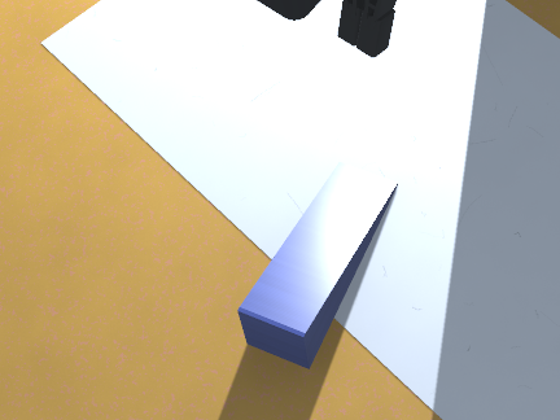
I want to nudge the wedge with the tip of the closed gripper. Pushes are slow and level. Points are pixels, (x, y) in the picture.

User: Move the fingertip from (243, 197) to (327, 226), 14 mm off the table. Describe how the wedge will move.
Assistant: It slides, and turns clockwise by about 25° (seen from above).

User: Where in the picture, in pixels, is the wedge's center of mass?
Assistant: (310, 276)
